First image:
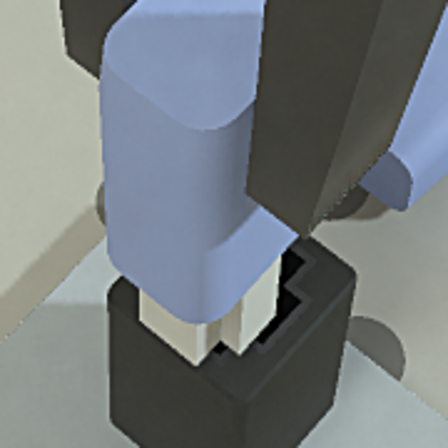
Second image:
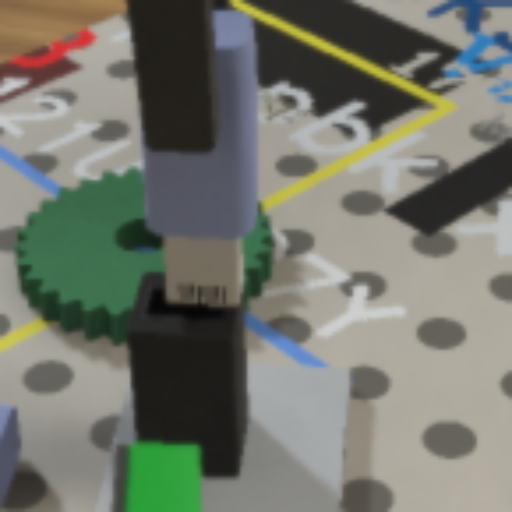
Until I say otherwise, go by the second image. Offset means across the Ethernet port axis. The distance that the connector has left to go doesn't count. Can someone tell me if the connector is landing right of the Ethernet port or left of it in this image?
It's landing right of it.
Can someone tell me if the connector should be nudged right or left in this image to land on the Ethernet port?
It should be nudged left.
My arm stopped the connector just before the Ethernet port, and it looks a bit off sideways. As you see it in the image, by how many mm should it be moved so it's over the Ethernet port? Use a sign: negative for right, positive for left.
+3 mm
